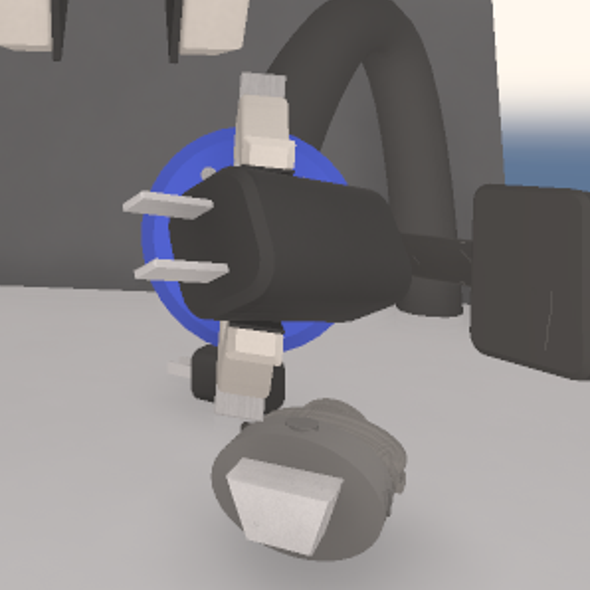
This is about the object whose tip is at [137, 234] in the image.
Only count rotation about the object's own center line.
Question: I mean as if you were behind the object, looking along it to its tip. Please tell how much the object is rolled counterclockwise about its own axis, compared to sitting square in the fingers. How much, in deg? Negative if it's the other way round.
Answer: -26
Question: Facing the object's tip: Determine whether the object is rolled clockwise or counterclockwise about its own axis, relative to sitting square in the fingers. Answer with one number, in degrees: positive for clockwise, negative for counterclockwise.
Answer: -26
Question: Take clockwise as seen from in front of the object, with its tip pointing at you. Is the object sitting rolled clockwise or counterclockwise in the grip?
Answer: counterclockwise
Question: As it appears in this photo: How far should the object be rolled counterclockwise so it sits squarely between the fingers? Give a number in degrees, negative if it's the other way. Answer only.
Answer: -26
